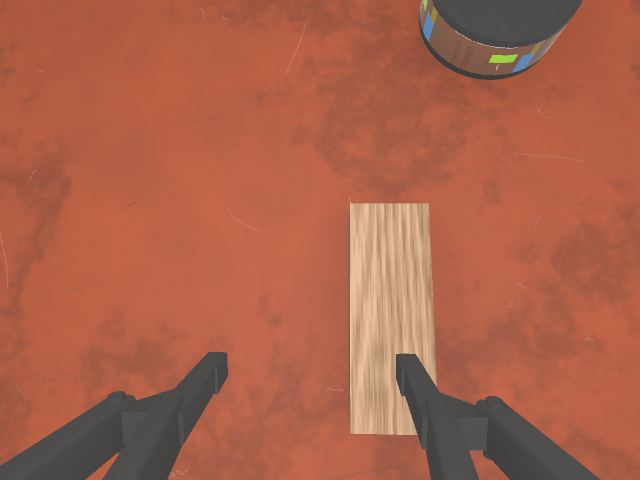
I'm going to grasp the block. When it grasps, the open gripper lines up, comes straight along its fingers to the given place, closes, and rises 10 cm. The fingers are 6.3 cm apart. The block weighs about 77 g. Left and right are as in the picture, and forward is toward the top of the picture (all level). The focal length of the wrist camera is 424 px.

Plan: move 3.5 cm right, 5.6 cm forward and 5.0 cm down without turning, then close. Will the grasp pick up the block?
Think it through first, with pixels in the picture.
Open fingertips: (324, 245) and (447, 245)
Their height above the table: 2.2 cm
Way in: clear.
The fingers overlap it by 1.0 cm from their tips.
Width at the pads: 3.9 cm
Once gripped, the pads press on it head-on.
Weight: about 77 g
Center of mass: (388, 313)
The pads can hold that.
Answer: Yes.

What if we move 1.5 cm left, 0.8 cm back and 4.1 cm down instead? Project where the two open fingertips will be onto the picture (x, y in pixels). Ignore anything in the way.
(217, 376) and (351, 377)

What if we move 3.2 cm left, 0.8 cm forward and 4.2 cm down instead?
(183, 340) and (314, 341)

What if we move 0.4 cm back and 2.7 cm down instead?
(242, 370) and (387, 372)

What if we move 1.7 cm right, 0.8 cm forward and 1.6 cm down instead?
(279, 342) and (432, 343)

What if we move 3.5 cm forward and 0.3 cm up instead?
(229, 271) and (393, 271)

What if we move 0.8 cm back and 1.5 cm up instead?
(215, 392) and (402, 394)

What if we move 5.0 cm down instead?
(253, 357) and (382, 358)
